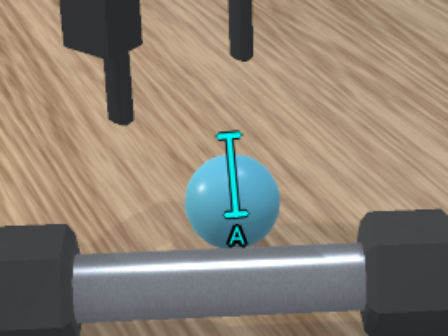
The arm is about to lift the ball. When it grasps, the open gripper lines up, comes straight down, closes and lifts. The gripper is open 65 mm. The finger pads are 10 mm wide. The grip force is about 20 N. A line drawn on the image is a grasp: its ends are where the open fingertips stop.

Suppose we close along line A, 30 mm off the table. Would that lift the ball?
No
